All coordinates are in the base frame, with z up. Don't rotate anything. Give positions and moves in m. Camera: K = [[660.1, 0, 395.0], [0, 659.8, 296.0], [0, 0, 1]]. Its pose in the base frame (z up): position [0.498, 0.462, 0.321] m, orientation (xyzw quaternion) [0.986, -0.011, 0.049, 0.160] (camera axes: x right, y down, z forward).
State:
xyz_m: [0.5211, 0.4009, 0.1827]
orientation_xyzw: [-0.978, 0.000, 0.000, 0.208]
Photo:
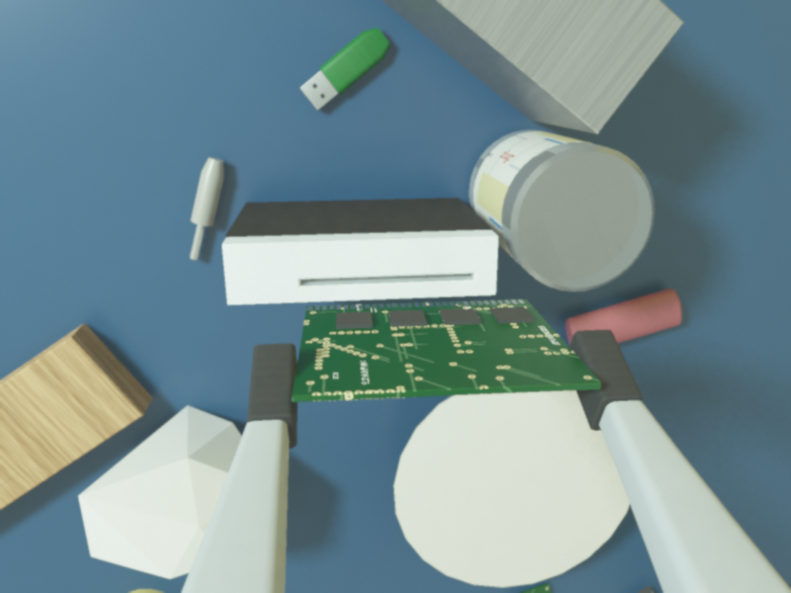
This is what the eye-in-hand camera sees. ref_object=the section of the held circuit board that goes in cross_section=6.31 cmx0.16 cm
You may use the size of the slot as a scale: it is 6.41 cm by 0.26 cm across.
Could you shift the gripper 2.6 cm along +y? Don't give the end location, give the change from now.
[0.0000, 0.0260, 0.0000]
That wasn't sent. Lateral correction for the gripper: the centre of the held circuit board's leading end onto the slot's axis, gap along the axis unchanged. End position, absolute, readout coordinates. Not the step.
[0.5173, 0.3926, 0.1827]
